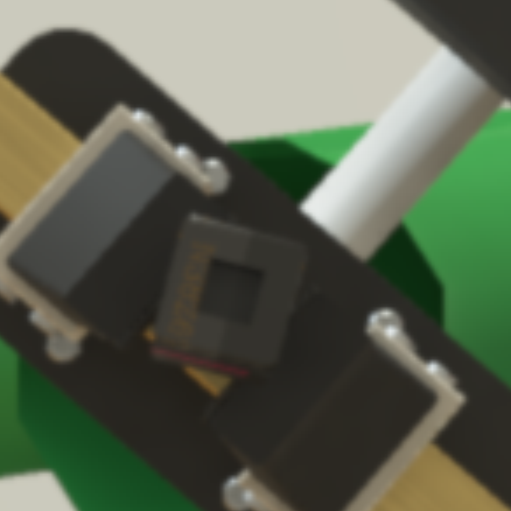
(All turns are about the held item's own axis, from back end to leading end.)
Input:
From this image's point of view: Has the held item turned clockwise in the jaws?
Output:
no
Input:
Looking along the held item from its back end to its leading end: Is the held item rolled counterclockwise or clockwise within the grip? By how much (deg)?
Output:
clockwise, 26.0°
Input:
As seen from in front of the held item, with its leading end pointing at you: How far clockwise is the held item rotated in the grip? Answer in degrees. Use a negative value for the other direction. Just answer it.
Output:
-26.0
